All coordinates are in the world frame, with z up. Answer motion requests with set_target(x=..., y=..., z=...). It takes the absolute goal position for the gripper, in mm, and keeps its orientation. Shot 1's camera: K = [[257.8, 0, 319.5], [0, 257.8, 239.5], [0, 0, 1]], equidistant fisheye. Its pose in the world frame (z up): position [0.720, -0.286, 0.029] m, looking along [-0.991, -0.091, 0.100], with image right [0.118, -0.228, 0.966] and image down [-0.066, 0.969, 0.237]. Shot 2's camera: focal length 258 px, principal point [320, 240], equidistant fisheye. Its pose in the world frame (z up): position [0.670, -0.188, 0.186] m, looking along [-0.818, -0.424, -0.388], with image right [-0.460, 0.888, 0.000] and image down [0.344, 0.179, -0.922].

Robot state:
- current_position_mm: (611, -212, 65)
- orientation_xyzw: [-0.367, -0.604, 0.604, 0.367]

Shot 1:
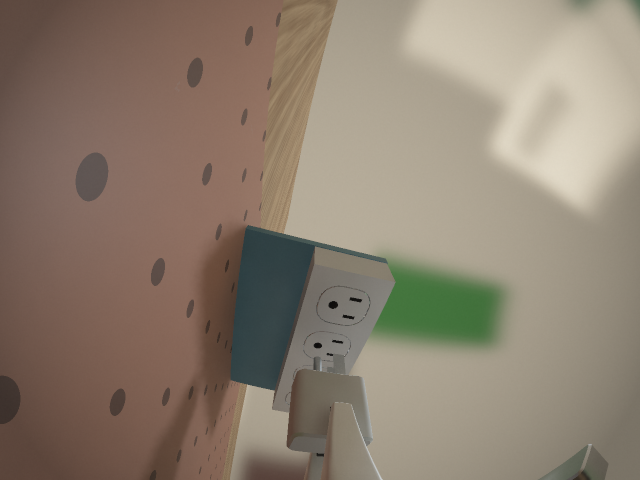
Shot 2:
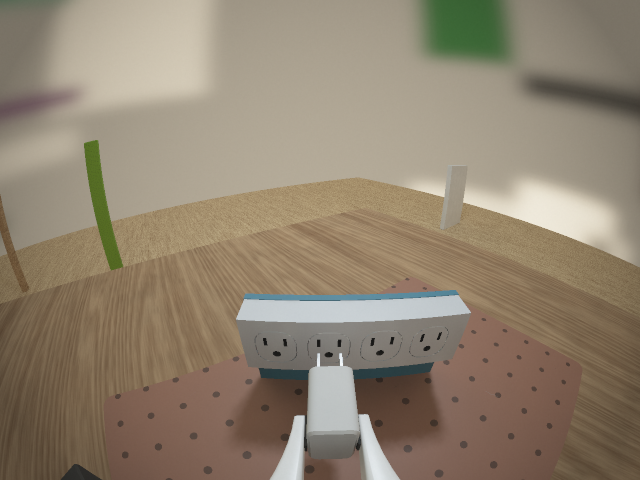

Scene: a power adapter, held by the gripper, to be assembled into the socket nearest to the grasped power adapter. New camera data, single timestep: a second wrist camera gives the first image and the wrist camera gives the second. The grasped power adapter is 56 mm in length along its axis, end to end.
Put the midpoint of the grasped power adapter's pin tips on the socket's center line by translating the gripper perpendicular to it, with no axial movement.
set_target(x=611, y=-212, z=65)
